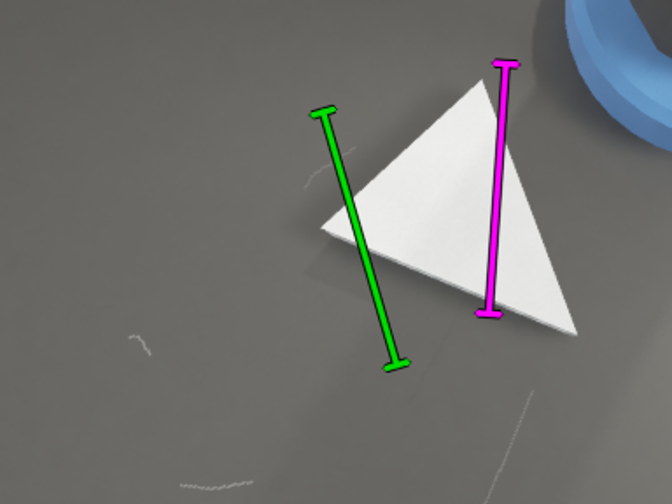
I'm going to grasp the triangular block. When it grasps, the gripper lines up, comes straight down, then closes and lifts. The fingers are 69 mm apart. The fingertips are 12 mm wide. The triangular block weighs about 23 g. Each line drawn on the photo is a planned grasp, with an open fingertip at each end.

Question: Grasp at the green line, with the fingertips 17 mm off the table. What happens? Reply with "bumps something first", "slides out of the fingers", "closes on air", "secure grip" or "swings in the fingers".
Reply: closes on air
